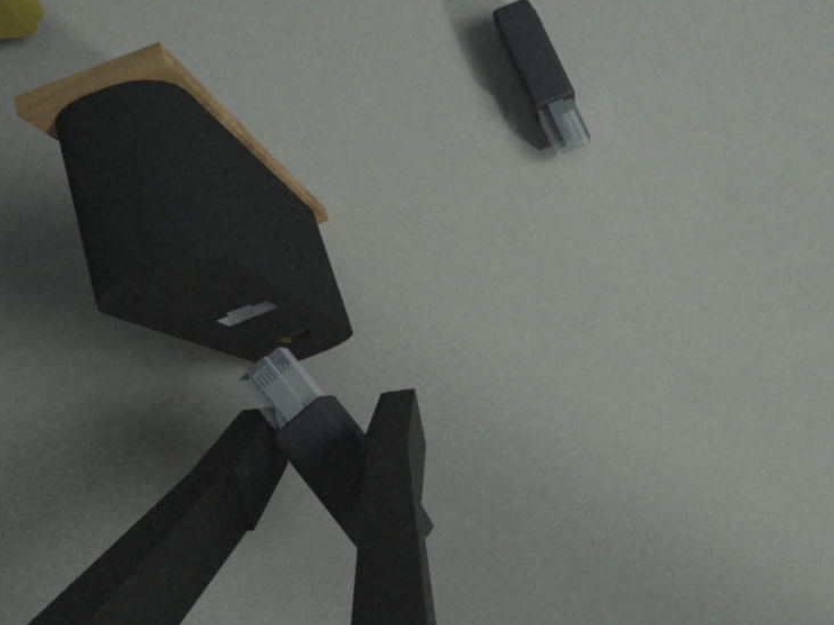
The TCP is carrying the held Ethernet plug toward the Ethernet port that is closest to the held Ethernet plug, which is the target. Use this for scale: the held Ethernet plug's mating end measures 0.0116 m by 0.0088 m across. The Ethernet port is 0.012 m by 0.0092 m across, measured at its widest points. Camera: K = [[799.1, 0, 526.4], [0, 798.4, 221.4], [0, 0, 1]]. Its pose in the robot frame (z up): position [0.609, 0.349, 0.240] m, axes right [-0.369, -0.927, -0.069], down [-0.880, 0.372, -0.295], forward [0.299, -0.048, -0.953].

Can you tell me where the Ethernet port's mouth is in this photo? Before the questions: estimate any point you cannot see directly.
[247, 313]
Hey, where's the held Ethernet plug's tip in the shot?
[262, 364]
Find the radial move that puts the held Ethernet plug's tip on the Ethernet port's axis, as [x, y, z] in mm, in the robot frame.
[0.0, 0.0, 0.0]
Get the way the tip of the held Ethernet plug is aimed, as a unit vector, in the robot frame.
[0.94, 0.33, 0.12]
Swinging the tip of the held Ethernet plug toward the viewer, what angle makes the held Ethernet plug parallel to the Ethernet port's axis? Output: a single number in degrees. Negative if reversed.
-1
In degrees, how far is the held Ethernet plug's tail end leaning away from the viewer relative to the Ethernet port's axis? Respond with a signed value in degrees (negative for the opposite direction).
1
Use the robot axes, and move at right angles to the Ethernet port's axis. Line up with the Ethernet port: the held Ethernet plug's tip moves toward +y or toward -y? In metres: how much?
0.0000 m
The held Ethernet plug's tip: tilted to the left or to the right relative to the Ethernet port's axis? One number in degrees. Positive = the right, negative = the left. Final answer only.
-20
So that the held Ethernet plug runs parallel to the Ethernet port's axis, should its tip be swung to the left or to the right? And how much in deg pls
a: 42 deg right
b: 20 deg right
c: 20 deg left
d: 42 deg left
b
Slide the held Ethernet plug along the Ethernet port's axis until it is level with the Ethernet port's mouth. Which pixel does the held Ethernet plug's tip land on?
[247, 313]
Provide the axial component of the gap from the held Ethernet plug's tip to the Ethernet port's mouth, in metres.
0.0125
